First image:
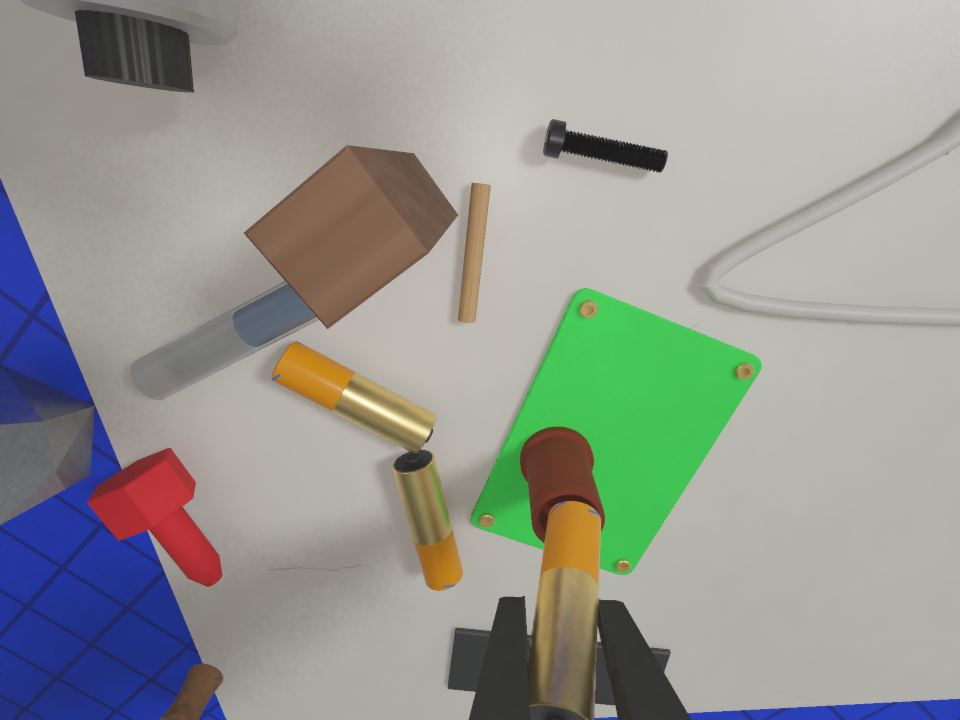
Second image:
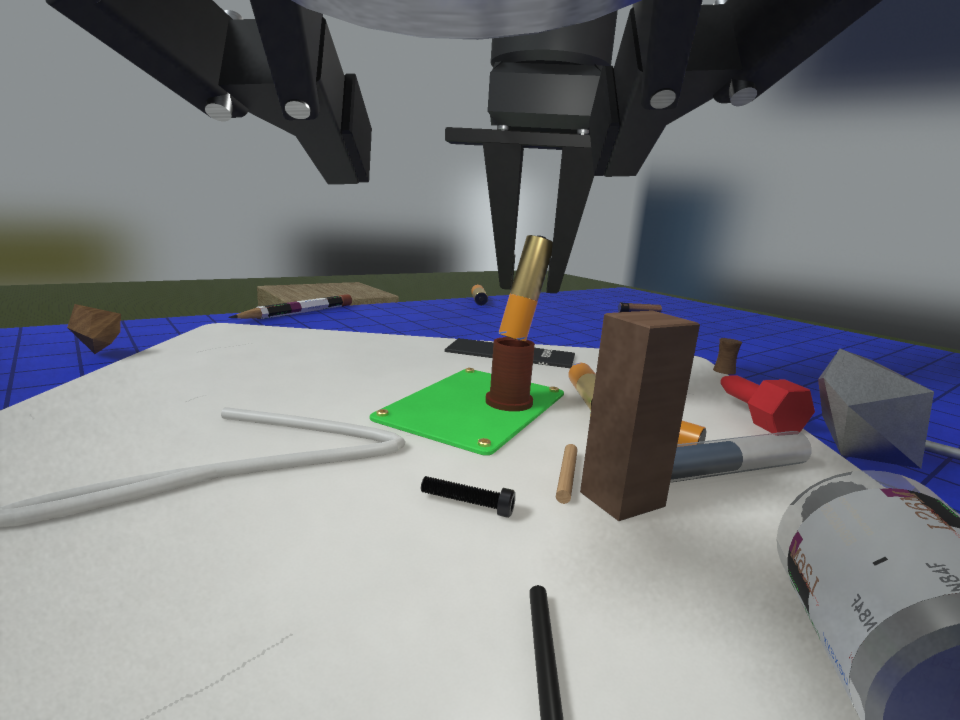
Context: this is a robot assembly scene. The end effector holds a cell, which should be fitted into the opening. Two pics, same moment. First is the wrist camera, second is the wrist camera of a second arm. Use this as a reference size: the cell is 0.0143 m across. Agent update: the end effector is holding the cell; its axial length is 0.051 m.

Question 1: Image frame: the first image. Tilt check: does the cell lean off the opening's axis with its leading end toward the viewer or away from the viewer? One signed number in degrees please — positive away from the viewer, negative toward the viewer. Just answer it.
-10

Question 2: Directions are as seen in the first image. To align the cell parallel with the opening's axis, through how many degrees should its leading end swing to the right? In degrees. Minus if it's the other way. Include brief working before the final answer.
Leading end at (574, 518)
30 mm back along its center line: (565, 623)
If it were straight, that would be at (593, 607)
The difference has a component of 31.6 px to the left
At about 4.51 px/mm, that's 31.6 / 4.51 = 7.0 mm
Its rear end leans asin(7.0 / 30) = 13° that way, so its leading end points to the right
Final answer: -13

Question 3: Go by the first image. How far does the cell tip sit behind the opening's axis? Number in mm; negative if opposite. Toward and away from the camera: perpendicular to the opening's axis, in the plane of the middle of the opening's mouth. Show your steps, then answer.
The first image: leading end at (574, 518), opening at (568, 520)
The second image: leading end at (511, 337), opening at (514, 342)
Let g be the gap along the axis, d the offset away from the first image's camera, and s the offset to the right in the first image
s ≈ 1.9 mm
In the first image it looks -0.4 mm out along the axis: 0.63 g + 0.78 d - 0.01 s = -0.4
In the second image it looks 2.0 mm out along the axis: 0.97 g + 0.24 d - 0.05 s = 2.0
Solving: g = 2.9 mm, d = -2.8 mm
Final answer: -2.8
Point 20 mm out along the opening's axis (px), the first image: (578, 574)
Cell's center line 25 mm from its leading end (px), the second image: (526, 289)
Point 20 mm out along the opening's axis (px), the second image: (517, 302)
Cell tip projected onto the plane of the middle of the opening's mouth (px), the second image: (511, 343)
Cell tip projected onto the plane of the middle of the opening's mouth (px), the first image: (573, 511)

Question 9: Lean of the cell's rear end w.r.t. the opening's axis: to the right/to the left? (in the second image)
Right

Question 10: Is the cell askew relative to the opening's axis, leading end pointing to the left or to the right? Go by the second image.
Left

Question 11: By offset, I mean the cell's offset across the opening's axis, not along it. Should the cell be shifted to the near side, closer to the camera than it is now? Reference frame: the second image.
No

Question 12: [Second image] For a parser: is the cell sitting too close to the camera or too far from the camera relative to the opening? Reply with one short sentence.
It is too close to the camera.
